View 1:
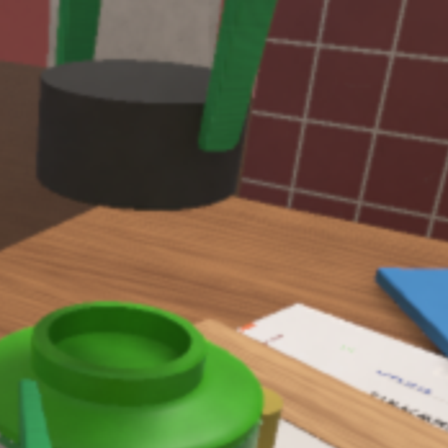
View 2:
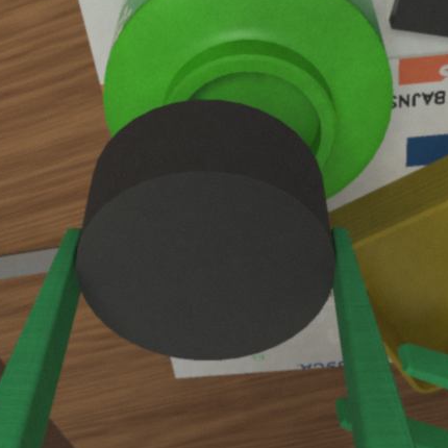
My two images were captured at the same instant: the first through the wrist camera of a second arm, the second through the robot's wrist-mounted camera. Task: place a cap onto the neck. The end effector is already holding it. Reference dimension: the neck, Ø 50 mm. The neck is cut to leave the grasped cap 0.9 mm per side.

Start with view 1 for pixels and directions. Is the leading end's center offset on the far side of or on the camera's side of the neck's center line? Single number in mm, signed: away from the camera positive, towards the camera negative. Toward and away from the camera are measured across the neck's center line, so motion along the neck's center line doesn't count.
13.6
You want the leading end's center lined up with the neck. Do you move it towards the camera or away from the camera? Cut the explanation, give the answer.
Towards
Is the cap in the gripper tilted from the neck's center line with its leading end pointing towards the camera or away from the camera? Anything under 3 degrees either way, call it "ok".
ok
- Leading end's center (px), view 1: [135, 179]
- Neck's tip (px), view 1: [119, 334]
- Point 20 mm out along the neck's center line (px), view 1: [125, 268]
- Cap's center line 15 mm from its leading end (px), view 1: [140, 123]
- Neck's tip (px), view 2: [248, 136]
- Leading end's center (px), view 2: [208, 199]
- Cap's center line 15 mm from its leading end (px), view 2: [207, 240]
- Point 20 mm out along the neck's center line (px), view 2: [249, 178]
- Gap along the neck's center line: 41.1 mm
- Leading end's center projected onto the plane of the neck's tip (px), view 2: [213, 107]
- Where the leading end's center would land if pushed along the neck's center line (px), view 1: [122, 315]
